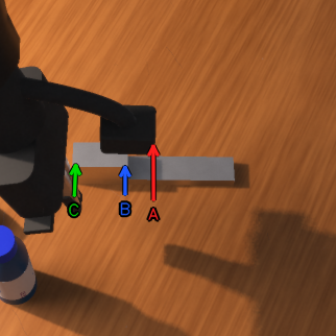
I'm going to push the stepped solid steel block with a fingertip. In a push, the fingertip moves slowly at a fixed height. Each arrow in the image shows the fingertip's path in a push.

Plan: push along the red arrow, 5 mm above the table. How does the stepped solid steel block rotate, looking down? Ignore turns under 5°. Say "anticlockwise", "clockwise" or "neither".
anticlockwise
